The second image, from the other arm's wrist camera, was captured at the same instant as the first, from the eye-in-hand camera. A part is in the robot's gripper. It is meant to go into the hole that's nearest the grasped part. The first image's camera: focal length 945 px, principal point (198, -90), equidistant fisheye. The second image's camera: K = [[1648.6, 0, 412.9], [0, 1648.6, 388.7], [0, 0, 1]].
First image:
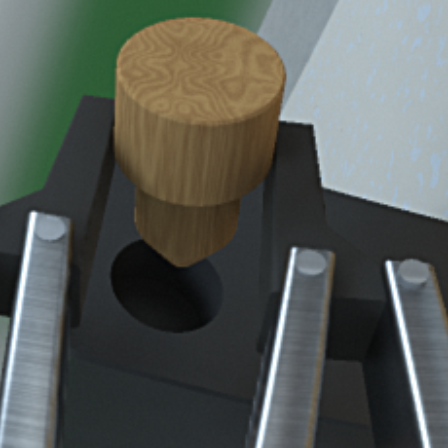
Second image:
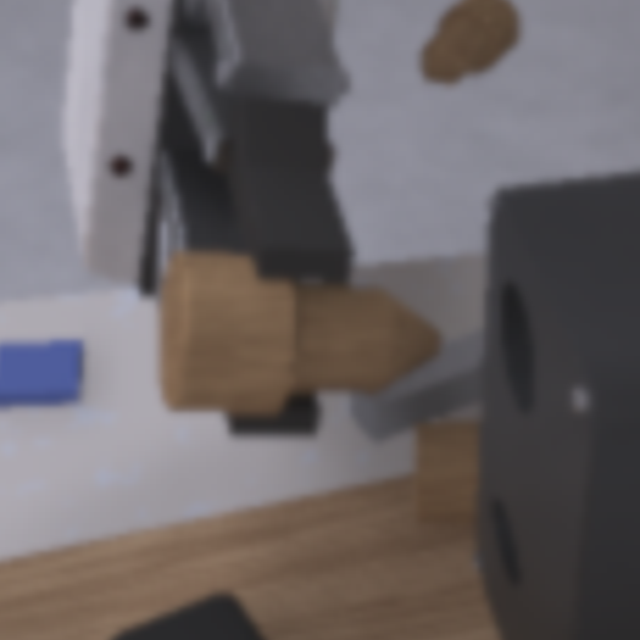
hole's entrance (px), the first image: (167, 283)
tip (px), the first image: (181, 257)
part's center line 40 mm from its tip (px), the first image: (198, 101)
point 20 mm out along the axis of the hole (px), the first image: (196, 225)
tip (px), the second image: (436, 342)
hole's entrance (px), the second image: (517, 347)
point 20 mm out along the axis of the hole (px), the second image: (407, 362)
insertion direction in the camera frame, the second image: [0.98, -0.14, 0.16]
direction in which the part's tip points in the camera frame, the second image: [0.95, 0.03, 0.32]
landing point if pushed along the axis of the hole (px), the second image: (512, 332)
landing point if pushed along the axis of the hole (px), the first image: (162, 296)
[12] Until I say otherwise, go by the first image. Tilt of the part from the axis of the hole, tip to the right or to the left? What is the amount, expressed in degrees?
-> right, 13°
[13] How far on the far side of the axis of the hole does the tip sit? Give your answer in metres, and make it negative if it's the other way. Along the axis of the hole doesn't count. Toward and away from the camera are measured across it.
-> -0.0035
